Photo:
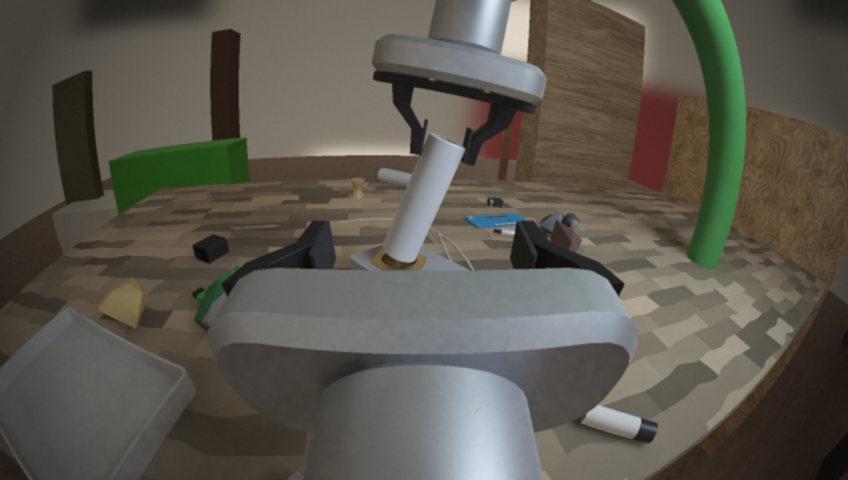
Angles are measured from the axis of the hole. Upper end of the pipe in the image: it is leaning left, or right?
right
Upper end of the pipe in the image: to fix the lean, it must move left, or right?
left
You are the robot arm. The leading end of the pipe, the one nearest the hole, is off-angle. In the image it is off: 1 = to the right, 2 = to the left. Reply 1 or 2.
2
